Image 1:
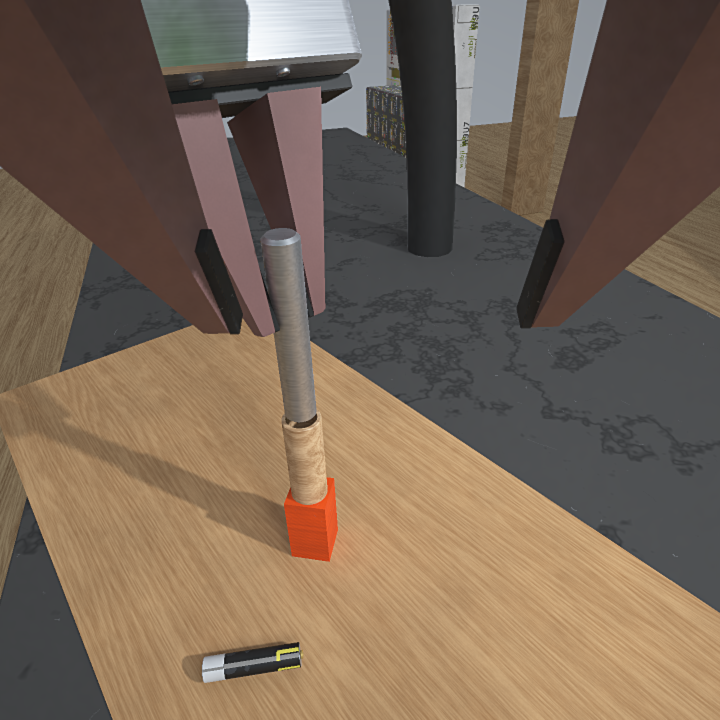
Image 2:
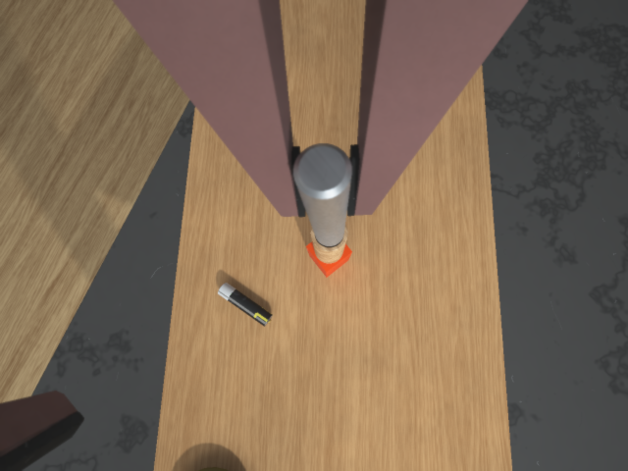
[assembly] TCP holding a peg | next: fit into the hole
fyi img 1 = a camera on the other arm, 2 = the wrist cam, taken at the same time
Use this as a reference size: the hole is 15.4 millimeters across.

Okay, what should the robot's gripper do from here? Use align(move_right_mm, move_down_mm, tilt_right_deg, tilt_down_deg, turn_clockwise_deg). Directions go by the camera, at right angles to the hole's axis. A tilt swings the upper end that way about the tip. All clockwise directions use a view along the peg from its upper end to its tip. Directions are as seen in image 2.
align(-0.1, 0.0, 1, -2, 0)
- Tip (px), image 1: (301, 413)
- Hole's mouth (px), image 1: (301, 417)
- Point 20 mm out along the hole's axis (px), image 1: (297, 384)
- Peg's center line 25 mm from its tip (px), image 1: (296, 372)
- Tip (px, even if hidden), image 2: (329, 232)
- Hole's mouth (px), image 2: (329, 233)
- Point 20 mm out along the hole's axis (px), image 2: (329, 224)
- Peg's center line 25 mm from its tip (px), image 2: (328, 221)
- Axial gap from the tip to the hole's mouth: 2.3 mm
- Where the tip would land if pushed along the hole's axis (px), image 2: (329, 233)
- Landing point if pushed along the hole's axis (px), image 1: (301, 417)

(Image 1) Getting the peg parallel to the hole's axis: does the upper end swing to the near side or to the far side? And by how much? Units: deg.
2° to the far side

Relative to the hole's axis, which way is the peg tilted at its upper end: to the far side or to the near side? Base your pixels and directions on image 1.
Near side
